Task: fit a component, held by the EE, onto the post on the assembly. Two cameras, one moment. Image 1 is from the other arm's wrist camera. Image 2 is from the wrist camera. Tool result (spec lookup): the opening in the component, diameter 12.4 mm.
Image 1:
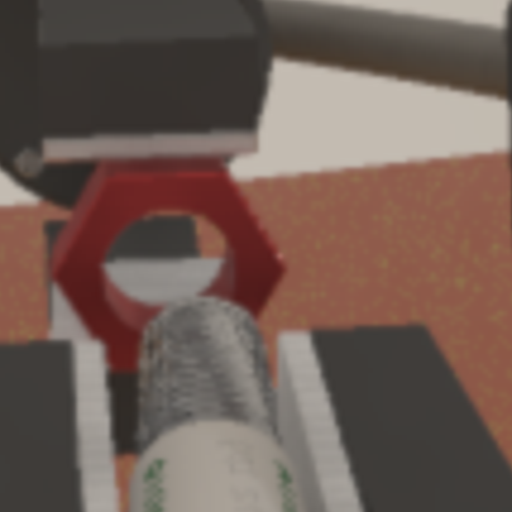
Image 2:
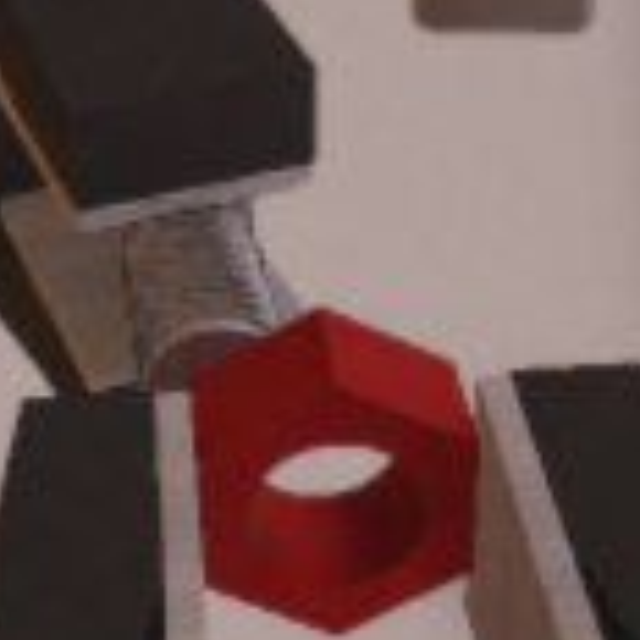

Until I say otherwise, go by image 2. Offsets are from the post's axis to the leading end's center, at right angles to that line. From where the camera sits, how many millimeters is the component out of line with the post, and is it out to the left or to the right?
7 mm, to the right

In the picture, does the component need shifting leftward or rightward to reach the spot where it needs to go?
It needs shifting leftward.

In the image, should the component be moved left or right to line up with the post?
Left

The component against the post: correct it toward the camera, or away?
toward the camera

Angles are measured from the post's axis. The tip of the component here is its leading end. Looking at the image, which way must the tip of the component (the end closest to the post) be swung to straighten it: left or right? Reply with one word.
left

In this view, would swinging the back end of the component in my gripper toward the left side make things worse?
Yes
